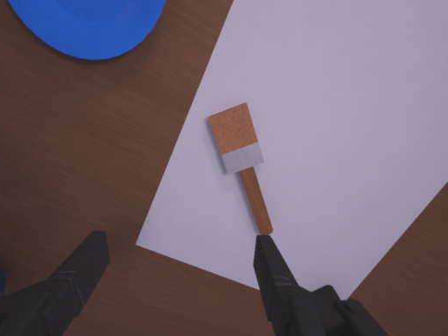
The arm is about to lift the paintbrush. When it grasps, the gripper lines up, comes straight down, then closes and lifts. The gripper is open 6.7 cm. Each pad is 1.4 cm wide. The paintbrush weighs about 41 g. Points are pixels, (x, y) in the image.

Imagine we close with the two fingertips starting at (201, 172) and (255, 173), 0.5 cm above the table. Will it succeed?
No
